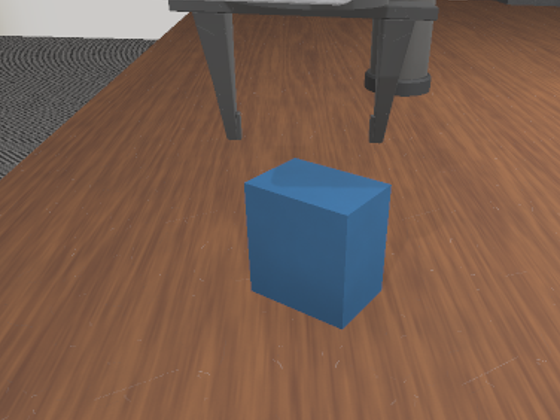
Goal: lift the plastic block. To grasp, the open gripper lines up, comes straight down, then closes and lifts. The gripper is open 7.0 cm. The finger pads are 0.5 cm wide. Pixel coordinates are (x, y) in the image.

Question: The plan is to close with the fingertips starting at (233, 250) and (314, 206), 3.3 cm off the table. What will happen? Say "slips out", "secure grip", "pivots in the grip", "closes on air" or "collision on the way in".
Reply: secure grip
